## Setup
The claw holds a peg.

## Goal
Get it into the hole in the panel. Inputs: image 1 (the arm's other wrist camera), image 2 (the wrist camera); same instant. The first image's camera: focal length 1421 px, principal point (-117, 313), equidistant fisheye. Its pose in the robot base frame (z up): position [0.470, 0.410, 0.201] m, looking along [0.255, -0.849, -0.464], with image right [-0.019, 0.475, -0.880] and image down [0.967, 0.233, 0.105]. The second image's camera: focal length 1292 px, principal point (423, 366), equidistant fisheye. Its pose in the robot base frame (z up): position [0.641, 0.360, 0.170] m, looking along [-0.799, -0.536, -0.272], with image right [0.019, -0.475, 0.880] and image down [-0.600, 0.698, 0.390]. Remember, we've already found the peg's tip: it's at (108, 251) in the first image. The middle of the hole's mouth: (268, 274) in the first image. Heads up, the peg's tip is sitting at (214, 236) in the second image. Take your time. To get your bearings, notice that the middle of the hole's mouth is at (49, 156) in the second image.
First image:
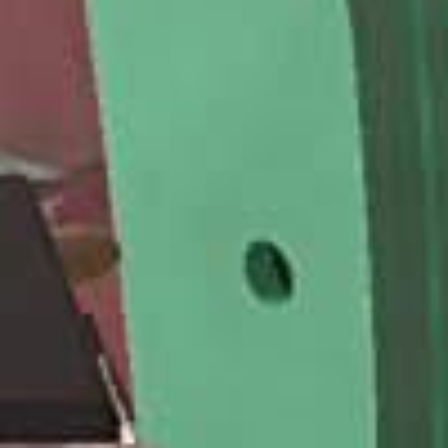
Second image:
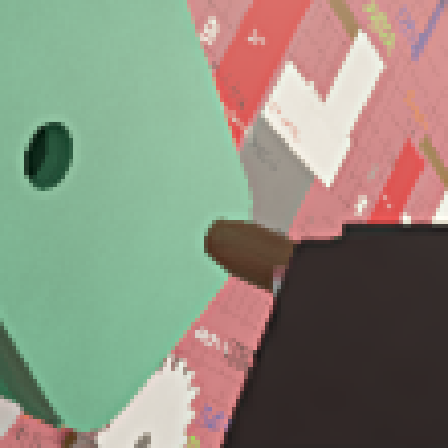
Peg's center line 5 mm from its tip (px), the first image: (79, 256)
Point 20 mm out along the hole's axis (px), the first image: (161, 313)
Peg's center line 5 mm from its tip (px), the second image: (243, 249)
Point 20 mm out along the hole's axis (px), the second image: (151, 183)
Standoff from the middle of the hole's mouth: 2.62 cm
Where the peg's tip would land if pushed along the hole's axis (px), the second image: (80, 197)
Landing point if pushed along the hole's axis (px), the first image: (253, 203)
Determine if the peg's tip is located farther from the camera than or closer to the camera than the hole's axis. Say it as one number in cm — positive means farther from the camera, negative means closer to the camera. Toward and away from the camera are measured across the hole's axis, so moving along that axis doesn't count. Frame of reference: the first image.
-0.20
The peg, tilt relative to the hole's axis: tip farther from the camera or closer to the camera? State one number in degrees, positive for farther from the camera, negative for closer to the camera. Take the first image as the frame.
5.7
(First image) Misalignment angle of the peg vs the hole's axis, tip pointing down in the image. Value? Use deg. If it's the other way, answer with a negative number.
5.7
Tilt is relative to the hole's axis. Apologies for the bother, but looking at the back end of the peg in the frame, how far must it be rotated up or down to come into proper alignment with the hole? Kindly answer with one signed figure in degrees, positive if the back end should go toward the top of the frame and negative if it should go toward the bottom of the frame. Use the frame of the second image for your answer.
+7.1°
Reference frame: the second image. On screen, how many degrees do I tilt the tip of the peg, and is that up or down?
7.1°, down
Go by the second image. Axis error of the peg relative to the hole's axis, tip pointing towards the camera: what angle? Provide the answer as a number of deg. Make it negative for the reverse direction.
4.0
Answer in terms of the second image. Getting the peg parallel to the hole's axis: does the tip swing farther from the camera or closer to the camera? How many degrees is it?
Farther, 4.0°
